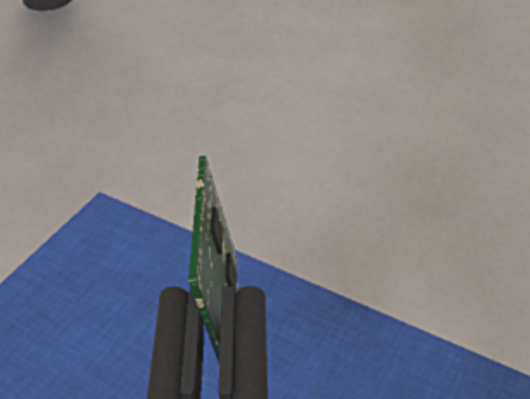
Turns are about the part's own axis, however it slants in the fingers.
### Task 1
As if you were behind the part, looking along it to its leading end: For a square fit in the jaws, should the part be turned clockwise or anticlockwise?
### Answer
Clockwise
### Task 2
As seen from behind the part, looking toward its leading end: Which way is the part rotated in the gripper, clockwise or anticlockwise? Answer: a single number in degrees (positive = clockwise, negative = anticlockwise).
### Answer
-11.2
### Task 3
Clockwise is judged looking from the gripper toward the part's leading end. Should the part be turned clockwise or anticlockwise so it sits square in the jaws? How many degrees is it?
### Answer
11.2° clockwise
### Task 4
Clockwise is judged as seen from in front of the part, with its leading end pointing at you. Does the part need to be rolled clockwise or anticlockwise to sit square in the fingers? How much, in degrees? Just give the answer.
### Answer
11.2° anticlockwise
